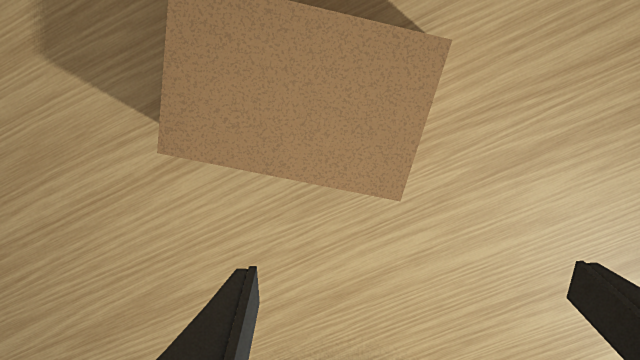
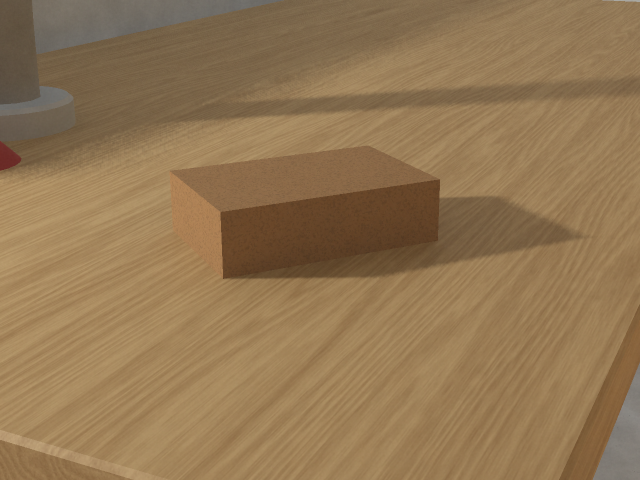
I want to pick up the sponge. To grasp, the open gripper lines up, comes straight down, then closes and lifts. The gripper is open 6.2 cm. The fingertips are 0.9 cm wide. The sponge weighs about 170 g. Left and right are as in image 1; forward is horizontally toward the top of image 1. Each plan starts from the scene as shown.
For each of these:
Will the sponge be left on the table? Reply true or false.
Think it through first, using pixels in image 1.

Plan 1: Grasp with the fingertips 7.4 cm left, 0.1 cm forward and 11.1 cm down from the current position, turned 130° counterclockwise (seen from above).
Open fingertips: (144, 81) and (244, 181)
Their height above the table: 1.1 cm
Way in: clear.
The fingers overlap it by 1.8 cm from their tips.
They meet a corner or a slope.
That's too steep for friction to hold.
Answer: true

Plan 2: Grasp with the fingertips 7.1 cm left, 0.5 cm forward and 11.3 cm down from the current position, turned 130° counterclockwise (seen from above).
Open fingertips: (151, 72) and (250, 172)
Their height above the table: 1.0 cm
Way in: clear.
The fingers overlap it by 2.0 cm from their tips.
They meet a corner or a slope.
That's too steep for friction to hold.
Answer: true
